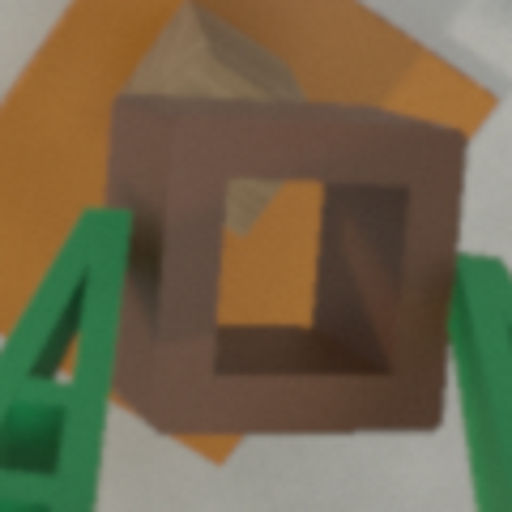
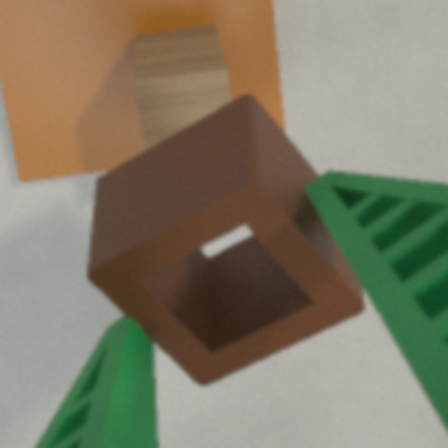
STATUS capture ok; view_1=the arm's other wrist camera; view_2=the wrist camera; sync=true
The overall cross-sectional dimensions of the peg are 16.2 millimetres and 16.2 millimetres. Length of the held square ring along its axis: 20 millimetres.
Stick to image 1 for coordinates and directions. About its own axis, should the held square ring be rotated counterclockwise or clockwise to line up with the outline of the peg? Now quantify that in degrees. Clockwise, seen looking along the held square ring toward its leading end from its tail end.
Clockwise, 29°
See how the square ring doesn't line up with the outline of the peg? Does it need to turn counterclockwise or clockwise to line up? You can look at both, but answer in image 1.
clockwise
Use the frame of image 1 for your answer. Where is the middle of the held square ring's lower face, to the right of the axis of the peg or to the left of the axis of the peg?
Left
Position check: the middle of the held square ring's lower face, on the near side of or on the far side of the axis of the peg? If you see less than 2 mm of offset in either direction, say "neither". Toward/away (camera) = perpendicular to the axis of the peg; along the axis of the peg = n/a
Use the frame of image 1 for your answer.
Near side
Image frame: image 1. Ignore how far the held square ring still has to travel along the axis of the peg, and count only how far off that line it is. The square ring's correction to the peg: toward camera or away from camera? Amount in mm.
Away from camera, 3 mm.
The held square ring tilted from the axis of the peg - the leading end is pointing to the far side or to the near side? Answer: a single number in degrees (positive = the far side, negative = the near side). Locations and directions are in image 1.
6
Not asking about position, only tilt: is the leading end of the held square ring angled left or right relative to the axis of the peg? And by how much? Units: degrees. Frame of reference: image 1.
Left, 15°
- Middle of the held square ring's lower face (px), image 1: [237, 239]
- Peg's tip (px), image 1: [228, 148]
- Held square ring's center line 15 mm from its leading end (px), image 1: [292, 268]
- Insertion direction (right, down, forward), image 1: [-0.08, -0.28, 0.96]
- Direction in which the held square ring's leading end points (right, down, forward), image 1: [-0.30, -0.09, 0.95]
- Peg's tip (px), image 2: [186, 119]
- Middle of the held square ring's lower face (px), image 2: [223, 197]
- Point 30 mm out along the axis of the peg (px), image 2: [195, 187]
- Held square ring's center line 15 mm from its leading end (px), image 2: [226, 267]
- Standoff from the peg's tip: 35 mm
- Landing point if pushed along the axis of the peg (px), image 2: [208, 116]
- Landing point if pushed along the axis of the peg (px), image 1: [201, 130]
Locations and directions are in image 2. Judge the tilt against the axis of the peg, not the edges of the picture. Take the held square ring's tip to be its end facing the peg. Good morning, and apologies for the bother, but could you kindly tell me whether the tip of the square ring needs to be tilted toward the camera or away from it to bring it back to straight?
Away
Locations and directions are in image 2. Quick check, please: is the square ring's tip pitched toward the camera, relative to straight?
Yes
